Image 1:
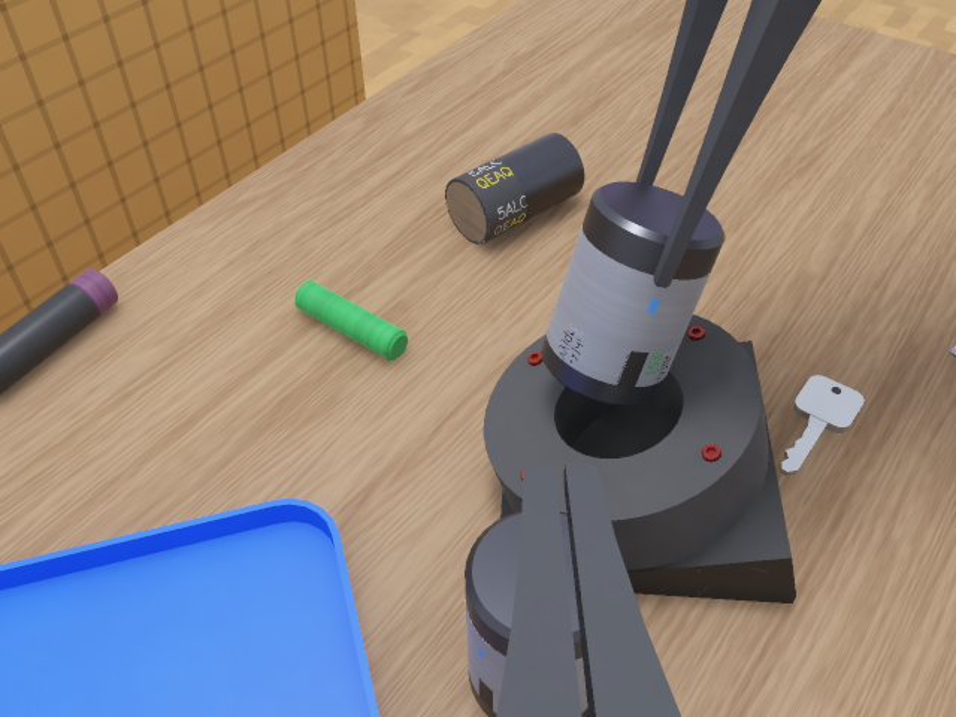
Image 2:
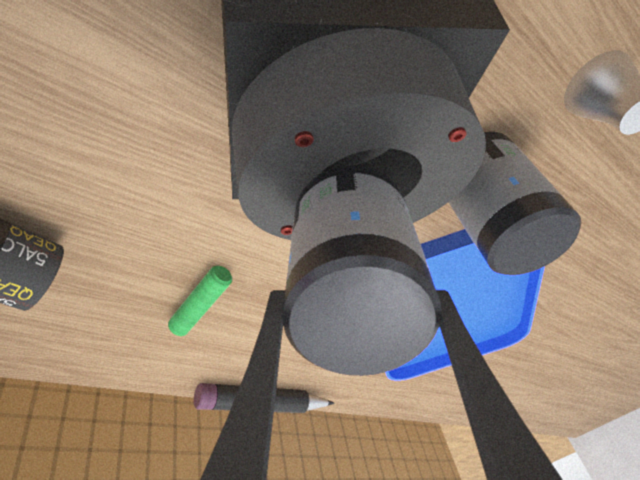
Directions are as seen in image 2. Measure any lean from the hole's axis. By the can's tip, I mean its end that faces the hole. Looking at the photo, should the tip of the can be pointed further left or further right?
It should be pointed further left.

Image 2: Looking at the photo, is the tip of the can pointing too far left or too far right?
It's pointing too far right.

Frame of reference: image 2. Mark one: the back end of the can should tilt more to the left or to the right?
right

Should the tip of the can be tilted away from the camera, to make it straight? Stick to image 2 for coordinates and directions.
No

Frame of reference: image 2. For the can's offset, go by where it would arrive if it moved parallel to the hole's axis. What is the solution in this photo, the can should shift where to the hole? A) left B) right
B

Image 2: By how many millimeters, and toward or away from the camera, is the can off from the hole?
1 mm away from the camera.

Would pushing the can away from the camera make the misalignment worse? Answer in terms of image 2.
Yes
